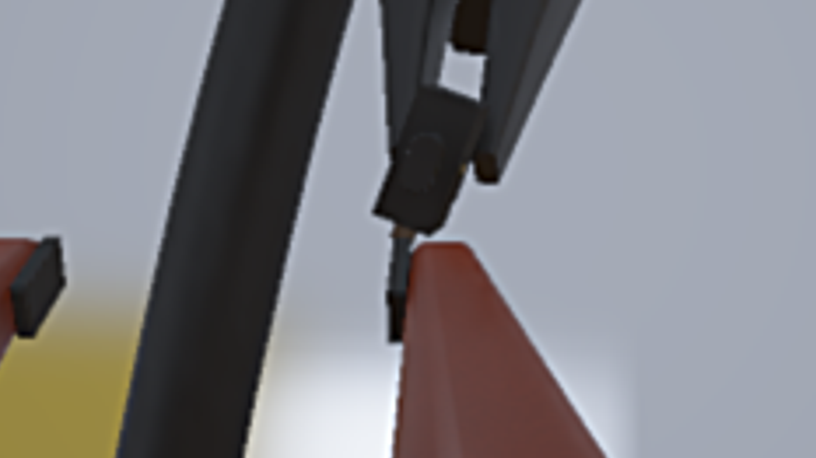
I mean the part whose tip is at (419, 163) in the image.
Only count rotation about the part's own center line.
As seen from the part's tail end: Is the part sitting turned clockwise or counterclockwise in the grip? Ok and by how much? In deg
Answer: counterclockwise, 19°
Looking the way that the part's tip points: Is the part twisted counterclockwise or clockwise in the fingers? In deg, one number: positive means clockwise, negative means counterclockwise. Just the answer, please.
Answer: -19
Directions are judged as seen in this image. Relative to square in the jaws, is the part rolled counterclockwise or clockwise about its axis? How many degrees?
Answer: clockwise, 19°
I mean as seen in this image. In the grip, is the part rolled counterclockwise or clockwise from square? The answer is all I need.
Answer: clockwise
